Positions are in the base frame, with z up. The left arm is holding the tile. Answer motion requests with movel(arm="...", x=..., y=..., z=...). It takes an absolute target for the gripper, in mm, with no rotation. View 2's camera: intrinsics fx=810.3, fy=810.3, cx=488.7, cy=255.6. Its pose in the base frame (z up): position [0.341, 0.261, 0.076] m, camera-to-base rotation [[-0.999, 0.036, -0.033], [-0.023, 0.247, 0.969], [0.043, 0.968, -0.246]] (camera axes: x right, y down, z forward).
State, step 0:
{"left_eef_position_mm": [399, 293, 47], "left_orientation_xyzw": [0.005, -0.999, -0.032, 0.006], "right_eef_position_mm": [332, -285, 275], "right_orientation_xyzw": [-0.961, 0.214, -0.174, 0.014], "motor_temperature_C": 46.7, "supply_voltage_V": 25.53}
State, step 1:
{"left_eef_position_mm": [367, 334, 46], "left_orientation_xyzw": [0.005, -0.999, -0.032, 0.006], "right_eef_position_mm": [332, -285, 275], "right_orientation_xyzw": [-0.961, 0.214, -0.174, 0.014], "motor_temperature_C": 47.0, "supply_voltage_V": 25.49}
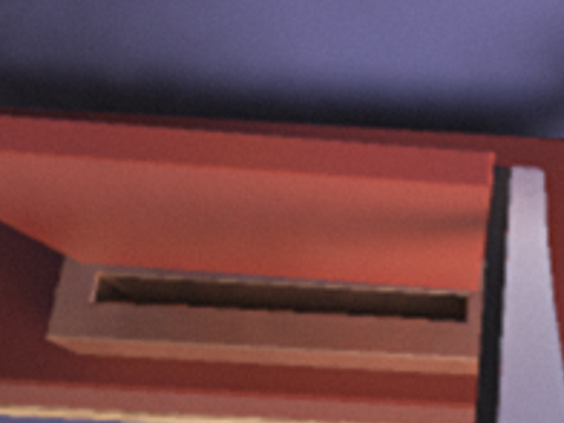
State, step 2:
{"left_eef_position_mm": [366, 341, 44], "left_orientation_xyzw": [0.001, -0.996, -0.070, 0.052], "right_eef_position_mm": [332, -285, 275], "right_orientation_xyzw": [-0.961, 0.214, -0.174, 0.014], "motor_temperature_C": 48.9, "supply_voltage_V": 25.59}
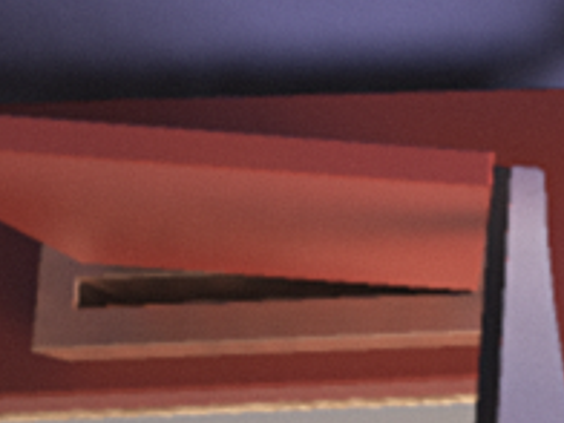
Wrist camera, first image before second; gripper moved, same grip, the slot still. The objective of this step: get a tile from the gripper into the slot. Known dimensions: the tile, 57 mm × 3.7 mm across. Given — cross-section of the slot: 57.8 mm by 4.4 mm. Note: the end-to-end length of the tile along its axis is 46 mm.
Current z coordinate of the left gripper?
44
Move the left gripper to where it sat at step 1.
movel(arm="left", x=367, y=334, z=46)
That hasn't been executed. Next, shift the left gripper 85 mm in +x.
movel(arm="left", x=451, y=341, z=44)
